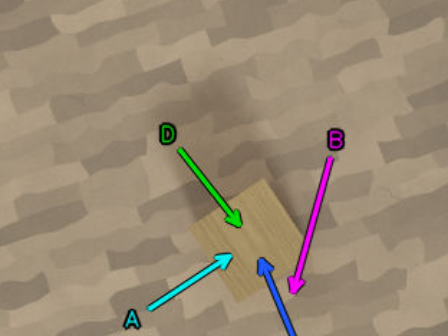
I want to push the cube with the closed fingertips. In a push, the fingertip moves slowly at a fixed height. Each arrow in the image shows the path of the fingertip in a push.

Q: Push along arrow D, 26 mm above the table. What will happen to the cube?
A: It slides along with almost no turn.
